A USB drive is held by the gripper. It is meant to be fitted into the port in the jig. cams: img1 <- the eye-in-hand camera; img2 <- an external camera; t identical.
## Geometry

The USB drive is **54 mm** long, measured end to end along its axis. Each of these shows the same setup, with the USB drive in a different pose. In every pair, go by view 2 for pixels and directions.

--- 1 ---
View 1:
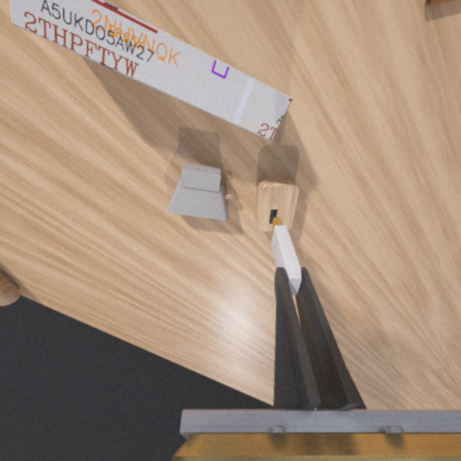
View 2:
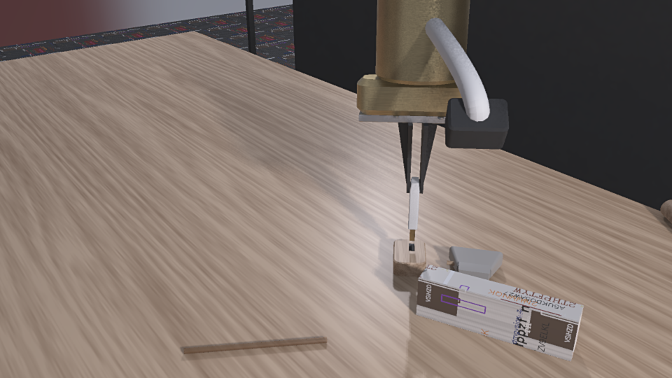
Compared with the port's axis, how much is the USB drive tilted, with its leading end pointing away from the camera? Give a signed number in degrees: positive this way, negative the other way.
0

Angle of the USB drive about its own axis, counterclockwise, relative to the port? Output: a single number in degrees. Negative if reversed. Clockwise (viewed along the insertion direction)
-2

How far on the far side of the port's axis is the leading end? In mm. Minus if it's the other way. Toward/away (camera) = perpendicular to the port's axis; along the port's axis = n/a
0.1
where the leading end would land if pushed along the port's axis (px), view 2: (411, 247)

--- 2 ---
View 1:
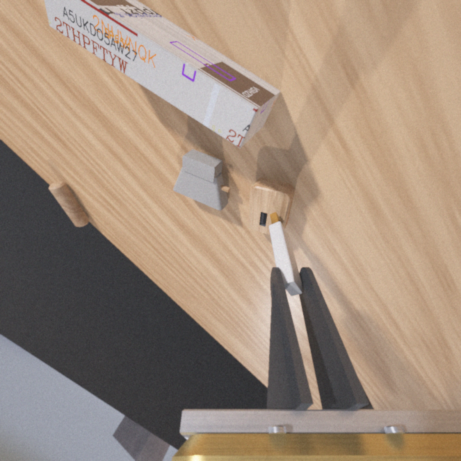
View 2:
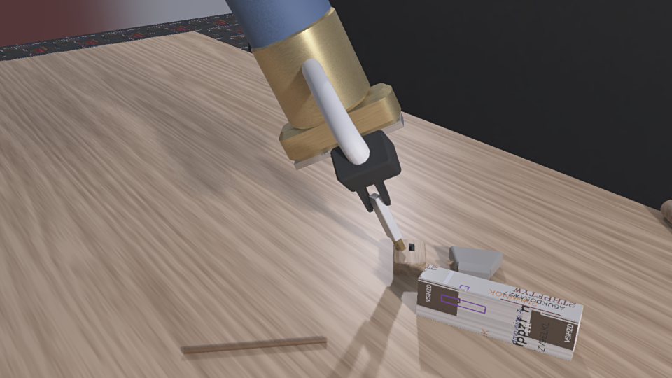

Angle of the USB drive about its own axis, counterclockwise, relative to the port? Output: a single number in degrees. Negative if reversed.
31

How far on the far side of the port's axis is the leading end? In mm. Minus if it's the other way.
-5.8
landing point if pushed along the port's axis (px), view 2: (400, 250)
